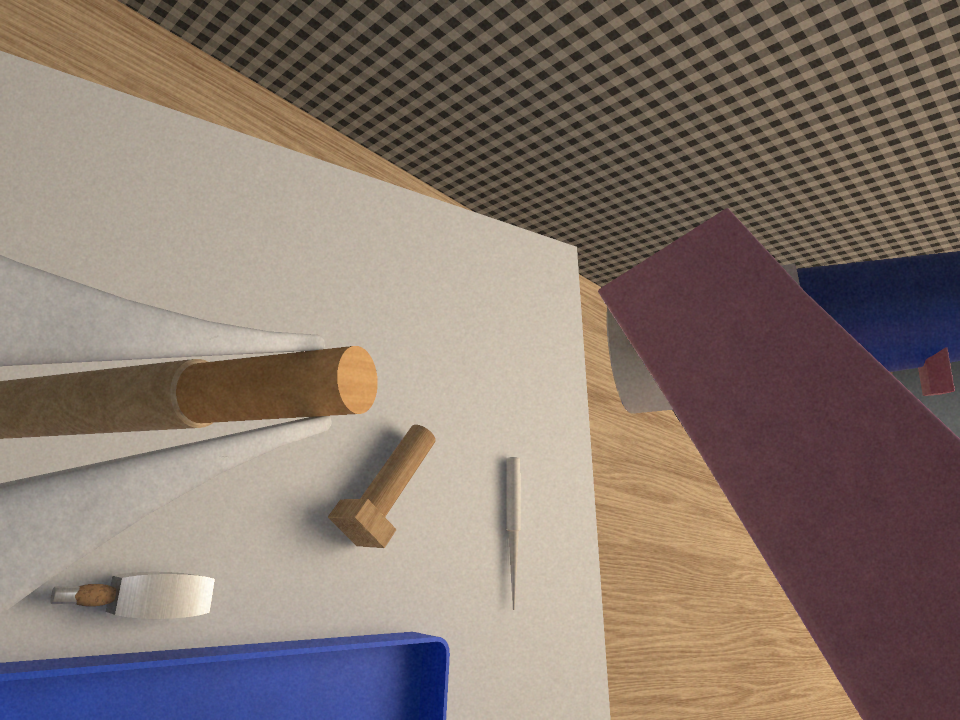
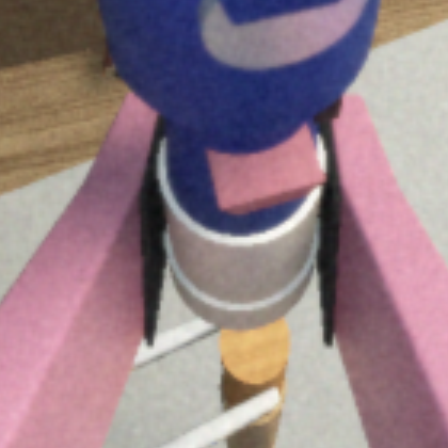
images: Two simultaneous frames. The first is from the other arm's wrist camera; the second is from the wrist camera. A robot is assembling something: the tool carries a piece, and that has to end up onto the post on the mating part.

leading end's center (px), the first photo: (622, 351)
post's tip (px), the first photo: (358, 379)
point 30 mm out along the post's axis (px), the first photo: (481, 369)
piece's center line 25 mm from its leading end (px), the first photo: (772, 331)
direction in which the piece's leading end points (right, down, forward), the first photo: [-0.91, 0.13, 0.40]
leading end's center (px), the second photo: (242, 249)
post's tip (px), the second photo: (254, 341)
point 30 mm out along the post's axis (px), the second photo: (256, 302)
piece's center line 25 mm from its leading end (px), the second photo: (242, 175)
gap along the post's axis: 59.1 mm
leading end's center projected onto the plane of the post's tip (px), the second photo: (243, 340)
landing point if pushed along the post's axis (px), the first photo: (351, 375)
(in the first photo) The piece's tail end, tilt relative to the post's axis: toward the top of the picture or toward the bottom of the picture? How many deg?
3° up
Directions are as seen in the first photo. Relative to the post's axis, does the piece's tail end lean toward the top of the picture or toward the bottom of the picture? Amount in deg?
3° up
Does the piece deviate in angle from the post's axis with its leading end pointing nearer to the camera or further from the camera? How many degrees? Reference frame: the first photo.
1° nearer
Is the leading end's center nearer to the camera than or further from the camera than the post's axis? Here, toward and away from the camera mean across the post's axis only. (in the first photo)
nearer
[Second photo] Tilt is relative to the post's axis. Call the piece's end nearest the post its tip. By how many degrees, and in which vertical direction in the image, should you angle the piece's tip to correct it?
3° up
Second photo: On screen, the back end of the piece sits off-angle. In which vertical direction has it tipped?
Up
